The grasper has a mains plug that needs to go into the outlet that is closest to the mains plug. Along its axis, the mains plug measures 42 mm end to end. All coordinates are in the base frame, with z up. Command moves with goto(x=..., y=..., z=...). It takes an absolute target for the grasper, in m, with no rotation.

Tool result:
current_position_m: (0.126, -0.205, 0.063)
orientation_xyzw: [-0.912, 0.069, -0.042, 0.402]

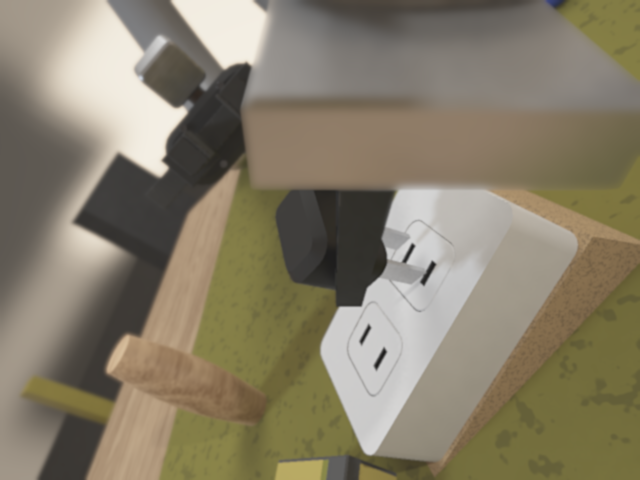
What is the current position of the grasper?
(0.126, -0.205, 0.063)
